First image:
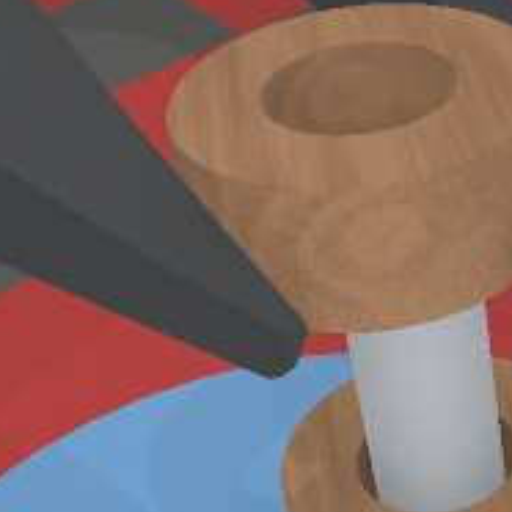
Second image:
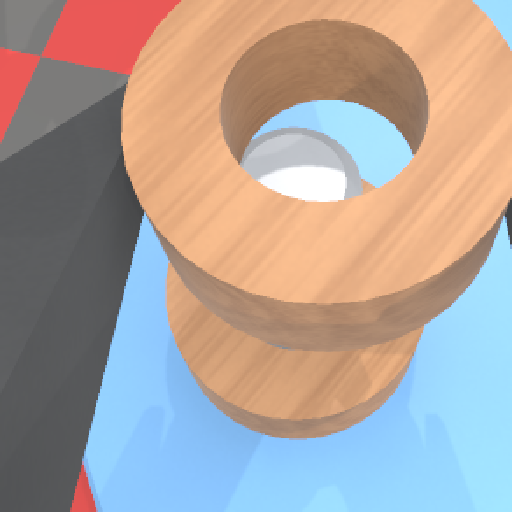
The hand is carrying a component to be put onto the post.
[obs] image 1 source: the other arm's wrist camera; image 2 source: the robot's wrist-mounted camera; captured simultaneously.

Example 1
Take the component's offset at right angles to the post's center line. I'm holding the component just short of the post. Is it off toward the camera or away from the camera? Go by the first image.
It's off toward the camera.
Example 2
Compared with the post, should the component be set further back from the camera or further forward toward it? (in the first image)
Further back
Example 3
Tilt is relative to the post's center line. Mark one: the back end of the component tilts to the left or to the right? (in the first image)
right
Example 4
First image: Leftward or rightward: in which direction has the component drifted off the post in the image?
Leftward
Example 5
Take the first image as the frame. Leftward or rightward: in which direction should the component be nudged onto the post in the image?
Rightward
